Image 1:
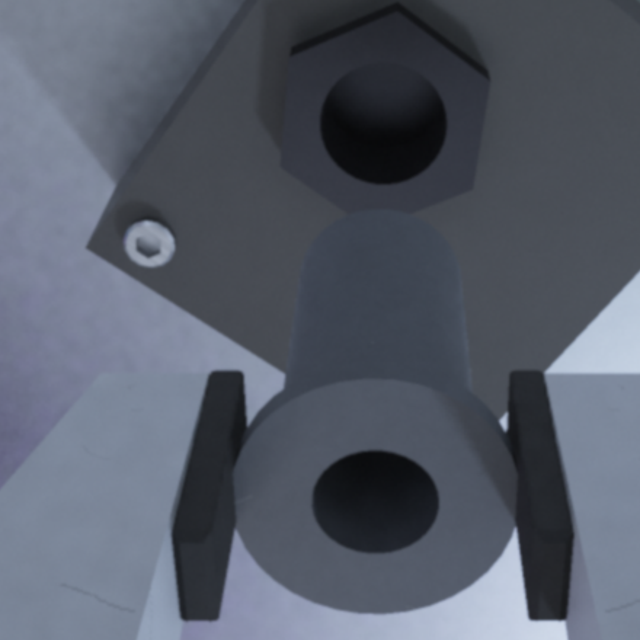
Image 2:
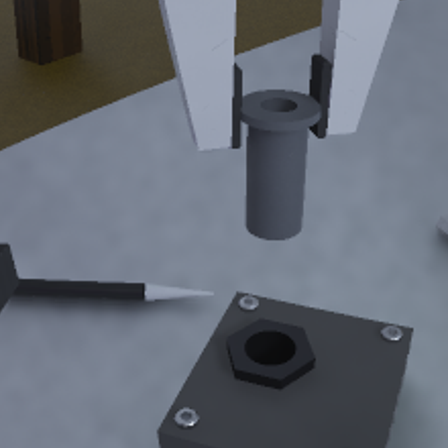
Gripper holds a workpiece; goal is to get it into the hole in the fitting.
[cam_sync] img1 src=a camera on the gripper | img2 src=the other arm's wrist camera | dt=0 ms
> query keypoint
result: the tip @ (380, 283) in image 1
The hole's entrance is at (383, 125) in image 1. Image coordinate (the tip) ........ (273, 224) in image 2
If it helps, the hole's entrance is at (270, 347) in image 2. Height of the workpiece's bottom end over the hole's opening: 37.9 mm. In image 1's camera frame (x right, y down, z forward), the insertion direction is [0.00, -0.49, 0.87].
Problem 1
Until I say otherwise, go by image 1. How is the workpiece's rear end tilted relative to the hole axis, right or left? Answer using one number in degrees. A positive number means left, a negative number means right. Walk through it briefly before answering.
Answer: Tip at (380, 283)
20 mm back along its center line: (377, 417)
If it were straight, that would be at (376, 416)
The difference has a component of 0.7 px right
At about 14.89 px/mm, that's 0.7 / 14.89 = 0.0 mm
Its rear end leans asin(0.0 / 20) = 0° that way
Answer: 0

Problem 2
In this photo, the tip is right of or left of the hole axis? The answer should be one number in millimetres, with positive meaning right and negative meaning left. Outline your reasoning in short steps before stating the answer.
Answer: Tip at (380, 283), hole at (383, 125)
Gap along the axis ≈ 37.9 mm
Pushed straight in, it lands at (384, 124)
Its miss has a component of 1.5 px right
Scale that way ≈ 9.41 px/mm
Offset = 1.5 / 9.41 = 0.2 mm
Answer: 0.2

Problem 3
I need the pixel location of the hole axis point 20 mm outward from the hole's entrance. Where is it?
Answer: (381, 198)

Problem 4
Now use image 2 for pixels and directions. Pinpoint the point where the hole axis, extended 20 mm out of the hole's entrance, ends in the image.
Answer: (271, 287)

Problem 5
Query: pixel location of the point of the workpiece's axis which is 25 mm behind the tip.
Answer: (278, 125)

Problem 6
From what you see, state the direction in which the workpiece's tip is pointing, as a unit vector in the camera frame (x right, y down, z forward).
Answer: [-0.08, 0.83, 0.55]

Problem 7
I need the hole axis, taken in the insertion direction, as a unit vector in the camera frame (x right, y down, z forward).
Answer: [-0.08, 0.84, 0.54]

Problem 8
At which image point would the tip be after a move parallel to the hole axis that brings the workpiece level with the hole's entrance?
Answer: (270, 347)
